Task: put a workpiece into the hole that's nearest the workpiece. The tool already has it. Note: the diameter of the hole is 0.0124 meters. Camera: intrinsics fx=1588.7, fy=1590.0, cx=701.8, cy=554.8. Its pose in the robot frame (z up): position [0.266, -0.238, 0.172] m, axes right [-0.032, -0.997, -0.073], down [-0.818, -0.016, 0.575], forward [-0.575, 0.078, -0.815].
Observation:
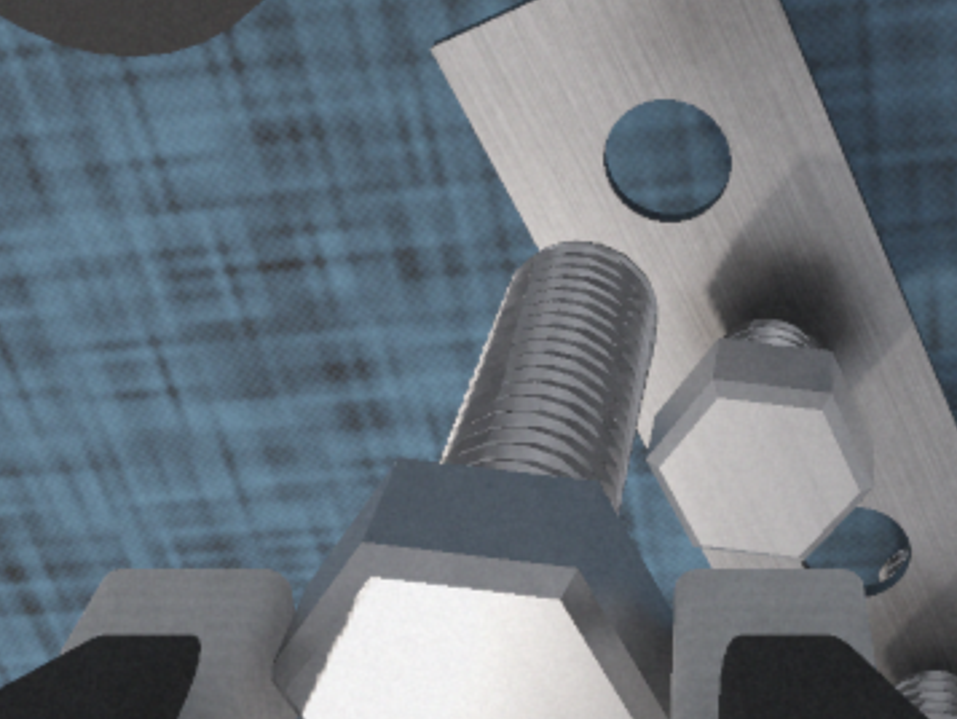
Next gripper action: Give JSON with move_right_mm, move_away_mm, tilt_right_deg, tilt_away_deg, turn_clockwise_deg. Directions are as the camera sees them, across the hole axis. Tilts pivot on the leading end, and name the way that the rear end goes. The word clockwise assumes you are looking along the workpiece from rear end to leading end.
{"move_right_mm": 3.6, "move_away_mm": 1.4, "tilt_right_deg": 0, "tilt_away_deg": 0, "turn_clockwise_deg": 0}
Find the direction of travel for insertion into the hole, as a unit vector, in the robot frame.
[0.00, 0.00, -1.00]
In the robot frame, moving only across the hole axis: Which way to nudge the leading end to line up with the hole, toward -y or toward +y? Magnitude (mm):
-y, 3.0 mm
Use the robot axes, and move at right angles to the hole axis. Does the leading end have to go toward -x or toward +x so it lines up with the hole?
-x
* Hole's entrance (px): (667, 162)
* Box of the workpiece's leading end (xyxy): [510, 238, 658, 375]
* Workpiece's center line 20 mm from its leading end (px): (543, 443)
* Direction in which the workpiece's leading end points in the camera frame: [0.07, -0.57, 0.82]
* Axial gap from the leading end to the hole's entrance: 36.2 mm
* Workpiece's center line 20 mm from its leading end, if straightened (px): (543, 444)
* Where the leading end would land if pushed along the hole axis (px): (634, 137)
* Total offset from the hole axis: 3.9 mm
